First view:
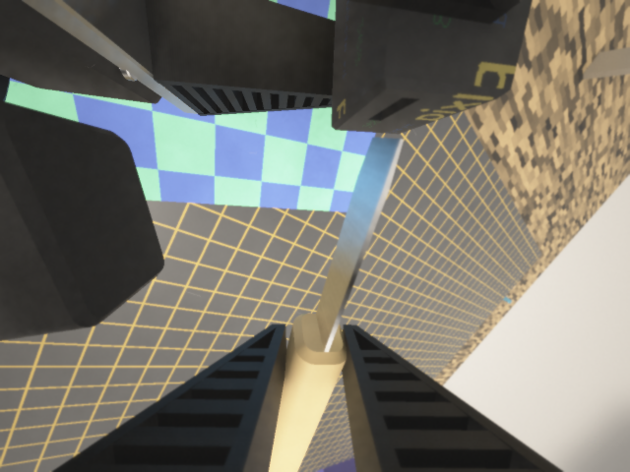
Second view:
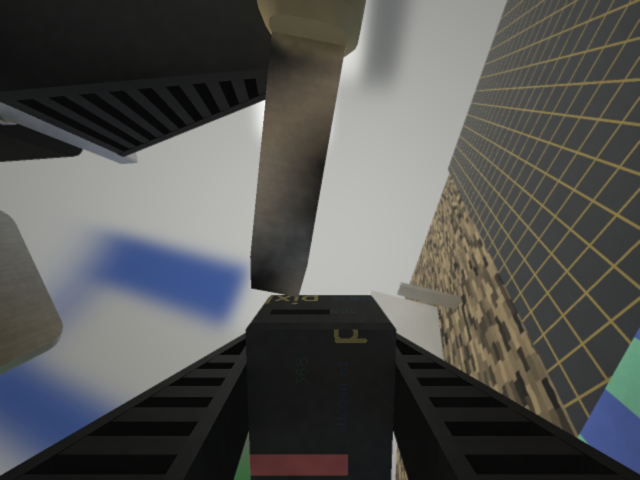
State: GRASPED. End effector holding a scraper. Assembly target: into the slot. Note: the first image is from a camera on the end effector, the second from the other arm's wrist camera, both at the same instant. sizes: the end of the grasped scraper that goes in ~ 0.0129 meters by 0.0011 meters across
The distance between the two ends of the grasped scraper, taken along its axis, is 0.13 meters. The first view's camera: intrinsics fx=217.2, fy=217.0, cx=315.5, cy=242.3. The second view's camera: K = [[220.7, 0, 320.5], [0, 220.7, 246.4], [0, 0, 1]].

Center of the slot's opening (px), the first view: (389, 111)
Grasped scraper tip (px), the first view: (386, 138)
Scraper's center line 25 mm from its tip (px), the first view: (346, 255)
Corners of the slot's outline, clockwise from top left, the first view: (367, 119), (402, 97), (420, 99), (380, 120)
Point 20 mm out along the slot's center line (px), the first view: (379, 210)
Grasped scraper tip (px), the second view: (275, 292)
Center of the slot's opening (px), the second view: (300, 312)
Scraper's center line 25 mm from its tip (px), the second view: (289, 183)
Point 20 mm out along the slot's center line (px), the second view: (299, 232)
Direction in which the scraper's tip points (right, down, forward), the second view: [-0.18, 0.95, 0.27]
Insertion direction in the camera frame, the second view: [0.00, 1.00, 0.10]
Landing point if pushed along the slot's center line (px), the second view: (275, 316)
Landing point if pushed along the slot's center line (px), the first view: (390, 100)

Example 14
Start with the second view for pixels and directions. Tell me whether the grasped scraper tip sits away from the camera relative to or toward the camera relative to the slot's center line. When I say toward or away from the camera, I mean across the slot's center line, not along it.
Toward

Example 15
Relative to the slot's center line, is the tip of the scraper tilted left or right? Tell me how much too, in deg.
9° left

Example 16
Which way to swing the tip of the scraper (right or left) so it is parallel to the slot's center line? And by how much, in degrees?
9° right

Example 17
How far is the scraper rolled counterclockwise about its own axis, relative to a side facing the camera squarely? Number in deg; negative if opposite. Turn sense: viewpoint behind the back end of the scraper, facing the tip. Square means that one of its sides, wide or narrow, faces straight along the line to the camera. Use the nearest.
-10

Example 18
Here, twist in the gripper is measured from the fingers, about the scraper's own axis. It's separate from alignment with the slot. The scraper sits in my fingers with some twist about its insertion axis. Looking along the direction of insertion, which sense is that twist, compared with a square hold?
Clockwise

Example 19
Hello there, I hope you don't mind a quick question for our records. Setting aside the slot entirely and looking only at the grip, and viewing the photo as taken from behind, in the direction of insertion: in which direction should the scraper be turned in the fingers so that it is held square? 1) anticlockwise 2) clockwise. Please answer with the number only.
1

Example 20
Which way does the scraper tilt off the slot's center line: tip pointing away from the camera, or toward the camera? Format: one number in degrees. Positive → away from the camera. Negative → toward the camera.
+12

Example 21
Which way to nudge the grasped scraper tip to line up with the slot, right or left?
Right

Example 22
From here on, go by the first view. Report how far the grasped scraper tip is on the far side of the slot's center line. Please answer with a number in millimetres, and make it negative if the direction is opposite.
-6.4

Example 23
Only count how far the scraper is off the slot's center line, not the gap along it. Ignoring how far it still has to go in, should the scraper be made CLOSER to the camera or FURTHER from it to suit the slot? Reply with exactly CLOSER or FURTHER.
FURTHER
